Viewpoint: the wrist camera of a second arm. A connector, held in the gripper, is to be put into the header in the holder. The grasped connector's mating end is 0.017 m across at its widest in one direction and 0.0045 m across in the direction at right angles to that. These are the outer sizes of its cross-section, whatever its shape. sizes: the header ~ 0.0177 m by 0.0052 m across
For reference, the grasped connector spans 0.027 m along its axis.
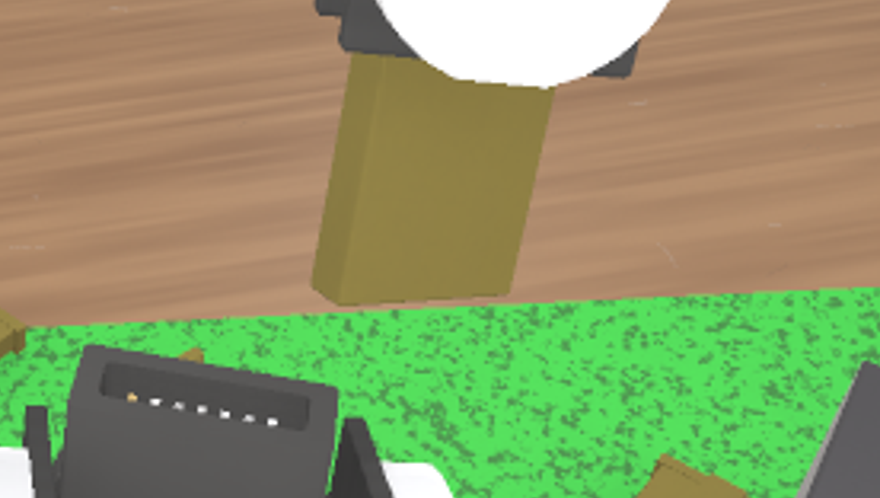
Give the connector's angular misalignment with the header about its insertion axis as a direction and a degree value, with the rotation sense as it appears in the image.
anticlockwise 34 deg
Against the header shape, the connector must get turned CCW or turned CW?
CW
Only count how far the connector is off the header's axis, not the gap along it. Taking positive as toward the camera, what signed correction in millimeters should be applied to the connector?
+6 mm
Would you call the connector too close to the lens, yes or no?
No
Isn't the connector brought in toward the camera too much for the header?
No
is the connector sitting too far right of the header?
yes
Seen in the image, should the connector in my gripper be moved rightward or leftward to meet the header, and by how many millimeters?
Leftward, 15 mm
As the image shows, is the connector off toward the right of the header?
Yes
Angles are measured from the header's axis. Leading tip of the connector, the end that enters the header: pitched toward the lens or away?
Toward the lens
